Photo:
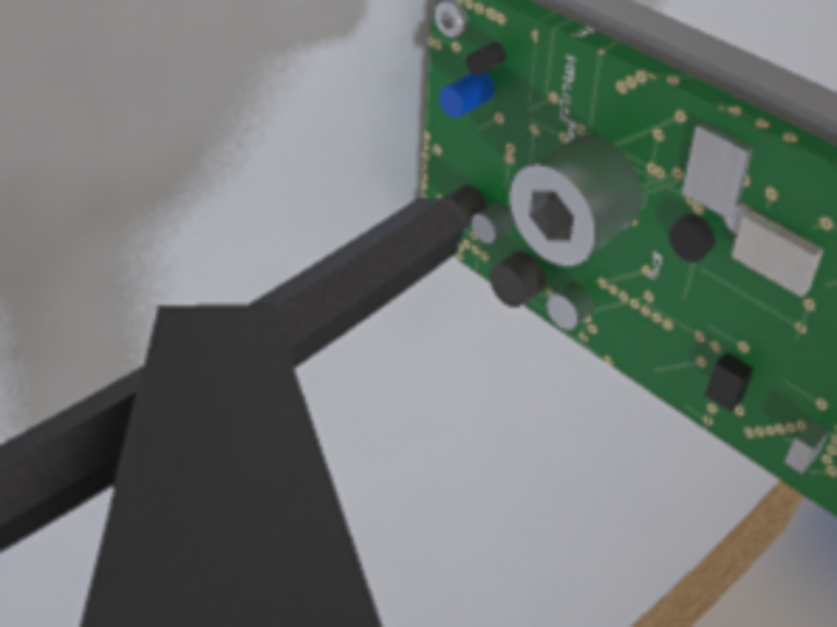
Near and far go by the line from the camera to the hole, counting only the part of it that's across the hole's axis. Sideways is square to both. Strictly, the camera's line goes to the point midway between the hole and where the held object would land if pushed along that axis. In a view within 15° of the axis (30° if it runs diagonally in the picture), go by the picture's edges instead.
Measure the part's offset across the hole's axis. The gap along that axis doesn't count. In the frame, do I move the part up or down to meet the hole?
down

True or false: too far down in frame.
False

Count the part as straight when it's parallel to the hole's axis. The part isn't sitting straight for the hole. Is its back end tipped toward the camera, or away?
Toward

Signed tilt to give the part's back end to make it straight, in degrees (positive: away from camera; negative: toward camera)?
+11°

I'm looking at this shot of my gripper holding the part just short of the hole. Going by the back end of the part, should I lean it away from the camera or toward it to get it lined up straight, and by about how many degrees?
Away from the camera, 11°

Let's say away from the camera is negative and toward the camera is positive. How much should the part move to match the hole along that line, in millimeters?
-7.9 mm
